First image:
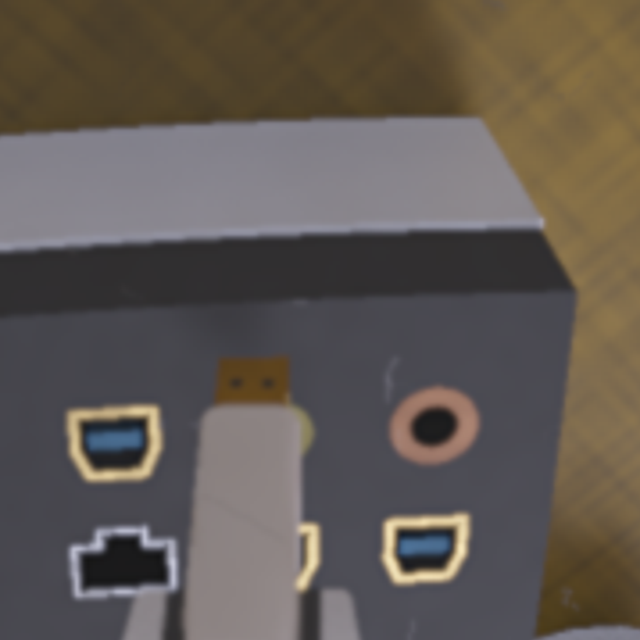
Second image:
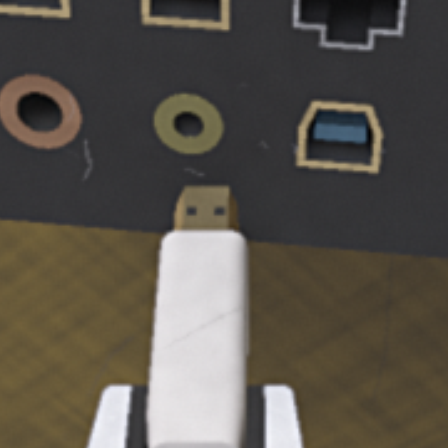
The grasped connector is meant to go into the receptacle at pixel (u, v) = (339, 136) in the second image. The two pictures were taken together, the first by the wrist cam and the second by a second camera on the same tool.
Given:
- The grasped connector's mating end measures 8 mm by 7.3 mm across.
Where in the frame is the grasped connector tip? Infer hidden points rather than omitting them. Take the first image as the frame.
(254, 382)
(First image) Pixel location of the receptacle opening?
(115, 444)
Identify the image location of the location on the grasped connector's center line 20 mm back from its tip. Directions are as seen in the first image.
(249, 489)
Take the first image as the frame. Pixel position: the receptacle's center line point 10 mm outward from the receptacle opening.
(117, 491)
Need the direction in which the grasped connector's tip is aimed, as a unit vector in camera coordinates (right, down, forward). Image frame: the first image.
[0.00, -0.69, 0.73]
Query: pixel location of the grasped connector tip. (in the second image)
(207, 209)
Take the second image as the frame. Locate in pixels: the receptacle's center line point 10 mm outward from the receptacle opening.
(333, 183)
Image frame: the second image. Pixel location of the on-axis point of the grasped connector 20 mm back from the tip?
(203, 303)
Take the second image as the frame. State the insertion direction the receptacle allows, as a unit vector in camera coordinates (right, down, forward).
[0.12, -0.72, 0.68]
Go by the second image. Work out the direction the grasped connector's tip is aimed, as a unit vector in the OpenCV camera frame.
[0.00, -0.69, 0.73]
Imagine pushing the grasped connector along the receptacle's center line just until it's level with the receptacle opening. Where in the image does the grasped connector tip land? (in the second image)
(212, 190)
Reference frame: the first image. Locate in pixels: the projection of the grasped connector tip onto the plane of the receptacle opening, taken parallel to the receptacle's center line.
(251, 363)
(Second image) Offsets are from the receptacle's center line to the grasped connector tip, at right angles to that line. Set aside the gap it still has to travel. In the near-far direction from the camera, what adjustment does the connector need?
Move it nearer the camera.
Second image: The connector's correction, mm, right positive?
14.9 mm
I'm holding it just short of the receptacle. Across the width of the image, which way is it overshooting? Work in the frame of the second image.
To the left.
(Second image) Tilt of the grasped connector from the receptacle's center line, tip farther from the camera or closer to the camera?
Farther
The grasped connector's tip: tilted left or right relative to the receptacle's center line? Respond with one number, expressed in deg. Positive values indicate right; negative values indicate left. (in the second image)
-6
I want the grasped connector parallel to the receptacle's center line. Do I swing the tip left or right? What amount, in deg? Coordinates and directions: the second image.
6° right
